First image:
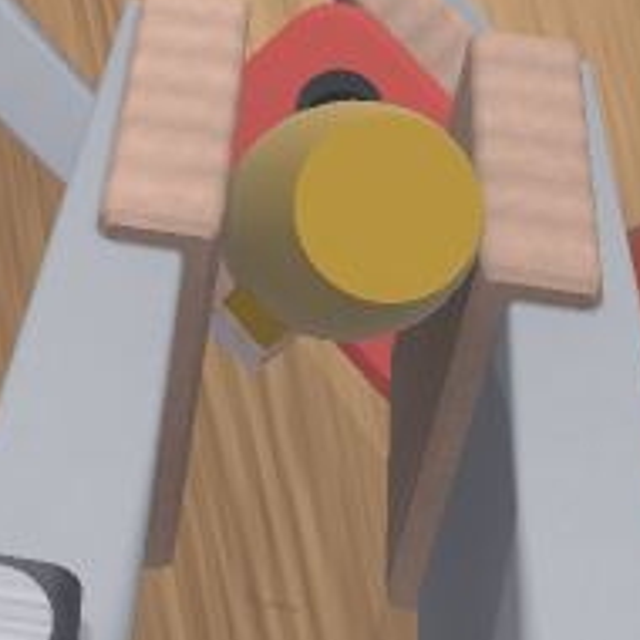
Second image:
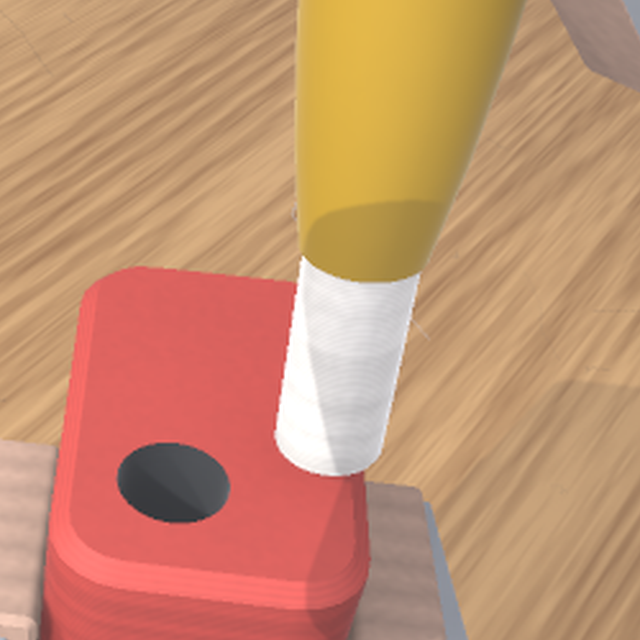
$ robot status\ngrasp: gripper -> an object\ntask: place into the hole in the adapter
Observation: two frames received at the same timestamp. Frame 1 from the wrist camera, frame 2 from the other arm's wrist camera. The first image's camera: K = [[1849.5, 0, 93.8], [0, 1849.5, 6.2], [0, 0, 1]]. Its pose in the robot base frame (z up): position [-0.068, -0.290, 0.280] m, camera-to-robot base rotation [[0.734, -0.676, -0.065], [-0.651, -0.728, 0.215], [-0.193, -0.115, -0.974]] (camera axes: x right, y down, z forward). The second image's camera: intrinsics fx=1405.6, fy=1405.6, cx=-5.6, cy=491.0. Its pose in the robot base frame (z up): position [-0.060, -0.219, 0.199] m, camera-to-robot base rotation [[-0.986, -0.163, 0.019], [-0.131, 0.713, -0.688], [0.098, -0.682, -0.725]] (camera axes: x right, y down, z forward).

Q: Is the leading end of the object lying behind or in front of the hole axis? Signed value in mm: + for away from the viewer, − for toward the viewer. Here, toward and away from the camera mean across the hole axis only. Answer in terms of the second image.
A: 5.7
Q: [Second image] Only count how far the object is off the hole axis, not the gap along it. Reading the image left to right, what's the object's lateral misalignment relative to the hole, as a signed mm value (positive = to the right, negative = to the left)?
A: +8.5 mm
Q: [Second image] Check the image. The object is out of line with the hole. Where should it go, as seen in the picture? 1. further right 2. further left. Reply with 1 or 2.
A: 2
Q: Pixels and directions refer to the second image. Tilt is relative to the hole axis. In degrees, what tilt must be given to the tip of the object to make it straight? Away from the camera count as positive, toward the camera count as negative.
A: +4°
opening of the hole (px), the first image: (339, 113)
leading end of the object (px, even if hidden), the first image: (288, 239)
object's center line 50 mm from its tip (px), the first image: (344, 222)
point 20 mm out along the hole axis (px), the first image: (337, 82)
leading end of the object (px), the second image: (327, 443)
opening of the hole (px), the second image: (173, 481)
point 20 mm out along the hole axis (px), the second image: (222, 199)
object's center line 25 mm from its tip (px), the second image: (399, 53)
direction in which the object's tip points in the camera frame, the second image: [0.01, 0.75, 0.66]
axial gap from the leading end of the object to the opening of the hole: 0.4 mm
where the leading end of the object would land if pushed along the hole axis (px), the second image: (326, 448)
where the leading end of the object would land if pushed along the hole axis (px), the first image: (288, 239)
